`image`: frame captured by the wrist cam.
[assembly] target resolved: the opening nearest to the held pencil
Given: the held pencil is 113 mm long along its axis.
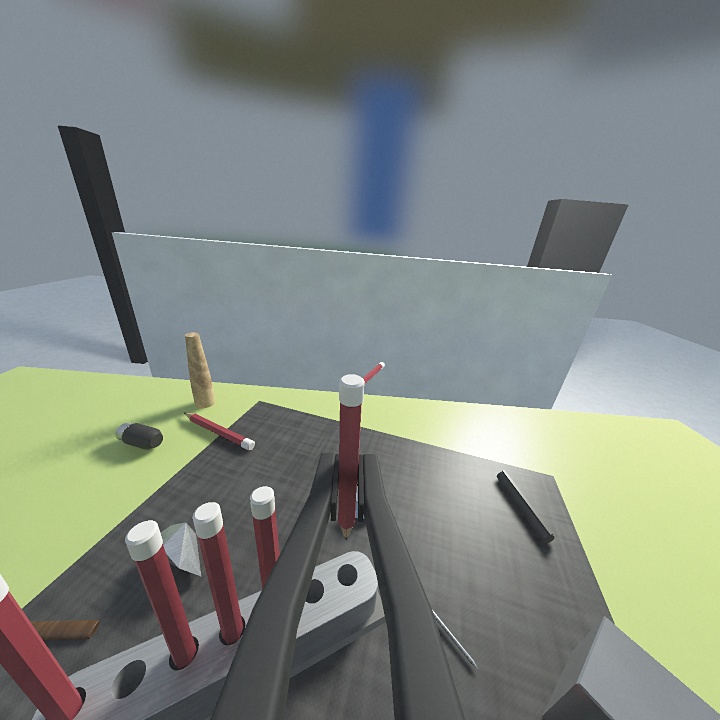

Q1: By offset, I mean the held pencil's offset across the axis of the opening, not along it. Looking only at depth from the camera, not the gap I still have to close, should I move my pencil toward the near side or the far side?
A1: Toward the far side.
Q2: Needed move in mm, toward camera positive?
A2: -2.6 mm
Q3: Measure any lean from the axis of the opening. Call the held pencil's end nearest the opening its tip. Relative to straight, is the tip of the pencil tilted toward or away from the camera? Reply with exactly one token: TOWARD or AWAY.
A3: AWAY
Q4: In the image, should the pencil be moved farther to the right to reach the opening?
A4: Yes
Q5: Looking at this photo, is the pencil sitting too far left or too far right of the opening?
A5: It's sitting too far left.
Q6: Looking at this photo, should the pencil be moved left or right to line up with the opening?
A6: It should be moved right.
